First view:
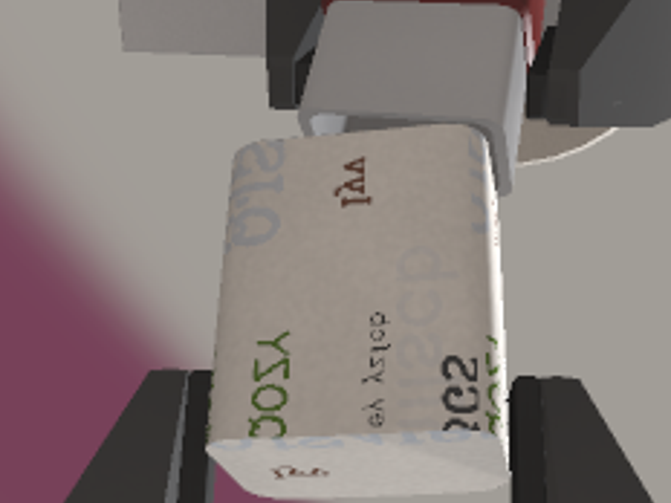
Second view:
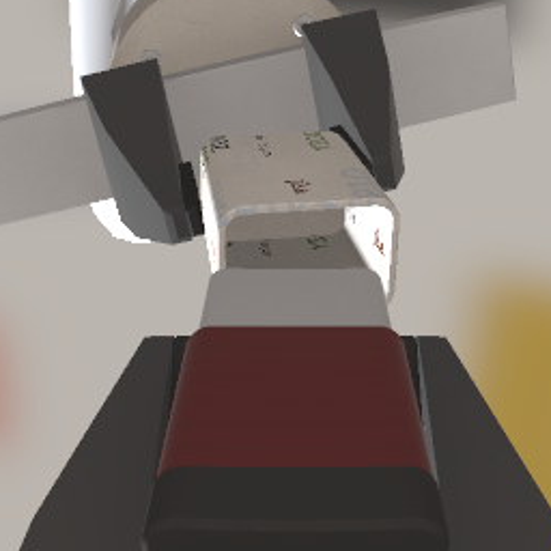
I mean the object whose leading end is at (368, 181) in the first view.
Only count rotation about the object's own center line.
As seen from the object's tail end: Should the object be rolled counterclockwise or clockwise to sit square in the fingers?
clockwise
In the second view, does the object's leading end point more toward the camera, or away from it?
toward
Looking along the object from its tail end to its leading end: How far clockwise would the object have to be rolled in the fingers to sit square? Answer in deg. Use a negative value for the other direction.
11
